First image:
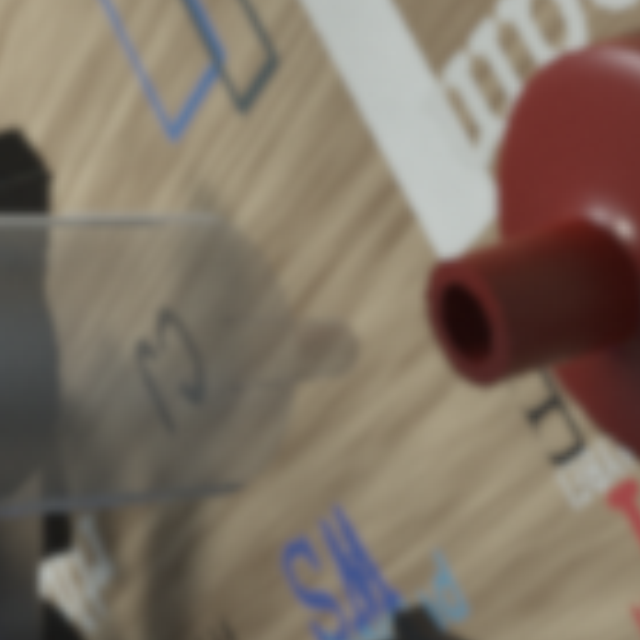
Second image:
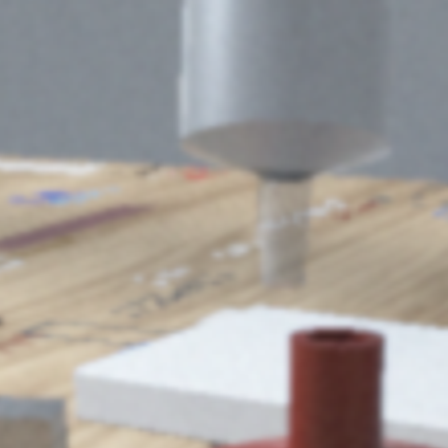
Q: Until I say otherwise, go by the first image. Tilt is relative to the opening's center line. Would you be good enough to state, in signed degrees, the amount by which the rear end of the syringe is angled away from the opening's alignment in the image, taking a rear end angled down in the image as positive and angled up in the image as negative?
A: -11°
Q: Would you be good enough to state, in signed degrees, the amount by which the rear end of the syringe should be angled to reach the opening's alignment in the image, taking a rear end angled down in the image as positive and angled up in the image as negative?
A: +11°
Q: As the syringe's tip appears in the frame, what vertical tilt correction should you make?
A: Tip tilted up
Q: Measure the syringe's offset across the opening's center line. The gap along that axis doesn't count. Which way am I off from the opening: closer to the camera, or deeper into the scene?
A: Deeper into the scene.
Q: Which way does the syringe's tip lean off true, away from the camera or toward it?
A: Away
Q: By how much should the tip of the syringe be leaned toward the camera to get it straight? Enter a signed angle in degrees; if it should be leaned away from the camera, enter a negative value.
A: 17°
